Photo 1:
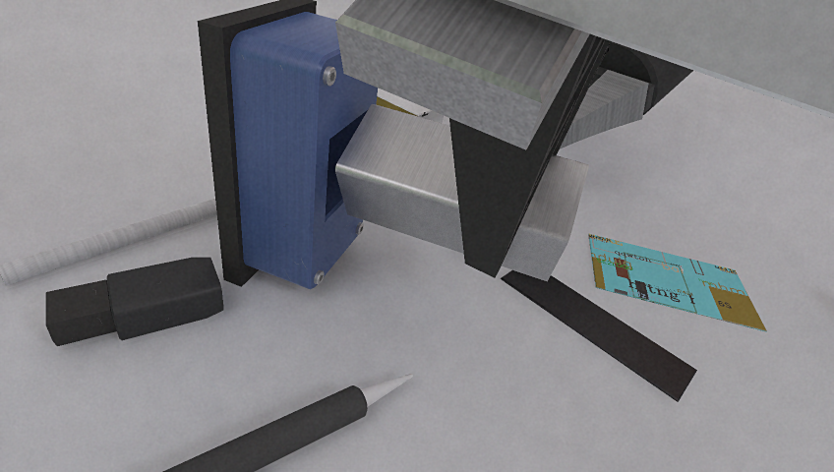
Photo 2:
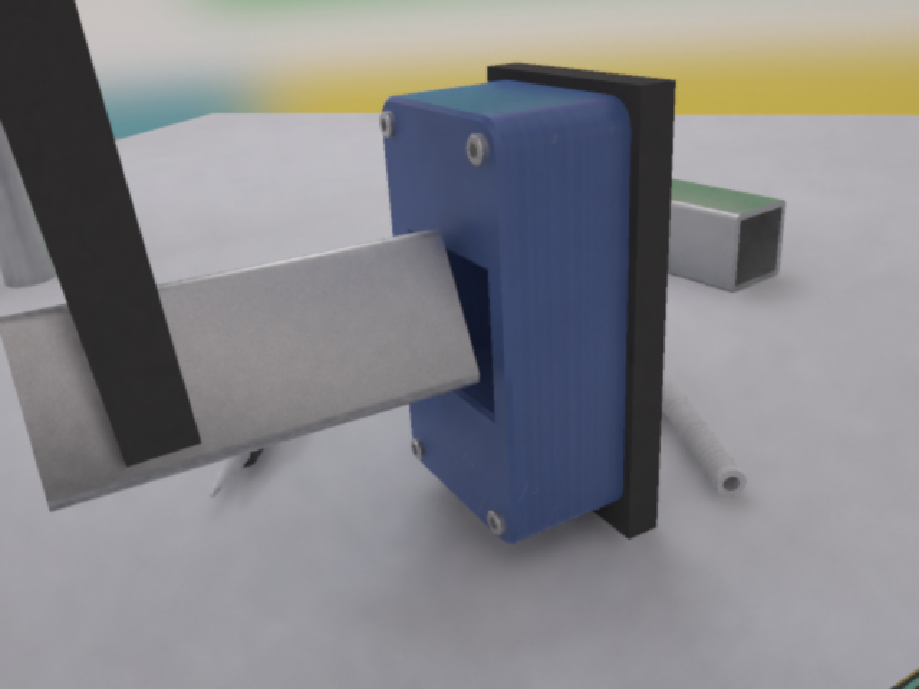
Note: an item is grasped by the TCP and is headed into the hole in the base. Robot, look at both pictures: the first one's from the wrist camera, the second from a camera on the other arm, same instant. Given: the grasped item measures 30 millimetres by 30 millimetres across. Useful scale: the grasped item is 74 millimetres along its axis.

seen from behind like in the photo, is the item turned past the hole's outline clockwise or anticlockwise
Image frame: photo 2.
anticlockwise
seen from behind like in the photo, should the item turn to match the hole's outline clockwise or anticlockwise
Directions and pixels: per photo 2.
clockwise
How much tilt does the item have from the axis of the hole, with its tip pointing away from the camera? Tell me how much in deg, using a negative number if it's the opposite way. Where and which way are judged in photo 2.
0
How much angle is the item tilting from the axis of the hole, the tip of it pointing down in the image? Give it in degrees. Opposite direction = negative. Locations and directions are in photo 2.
1
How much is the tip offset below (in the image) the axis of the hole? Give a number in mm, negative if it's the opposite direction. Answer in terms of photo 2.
-2.5
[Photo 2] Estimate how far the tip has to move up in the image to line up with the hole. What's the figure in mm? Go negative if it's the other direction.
-2.5
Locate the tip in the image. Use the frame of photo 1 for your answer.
(360, 161)
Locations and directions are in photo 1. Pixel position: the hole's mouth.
(348, 163)
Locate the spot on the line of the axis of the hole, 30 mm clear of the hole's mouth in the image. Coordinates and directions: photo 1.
(426, 188)
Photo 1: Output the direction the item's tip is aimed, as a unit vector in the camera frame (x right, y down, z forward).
[-0.93, -0.31, 0.20]
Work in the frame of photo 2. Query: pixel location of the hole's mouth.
(450, 322)
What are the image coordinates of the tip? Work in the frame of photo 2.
(428, 315)
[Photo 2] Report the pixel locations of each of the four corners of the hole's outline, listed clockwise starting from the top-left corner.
(410, 234), (485, 271), (492, 417), (421, 364)
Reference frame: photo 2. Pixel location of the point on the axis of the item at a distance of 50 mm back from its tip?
(174, 380)
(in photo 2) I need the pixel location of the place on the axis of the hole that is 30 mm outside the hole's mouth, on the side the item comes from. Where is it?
(310, 361)
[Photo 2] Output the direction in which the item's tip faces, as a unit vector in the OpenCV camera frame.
[0.87, -0.24, 0.44]
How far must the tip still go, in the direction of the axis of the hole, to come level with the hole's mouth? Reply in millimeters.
4.5 mm
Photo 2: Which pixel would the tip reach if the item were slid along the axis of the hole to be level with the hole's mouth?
(448, 310)
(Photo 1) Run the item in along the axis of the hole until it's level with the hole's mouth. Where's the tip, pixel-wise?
(348, 157)
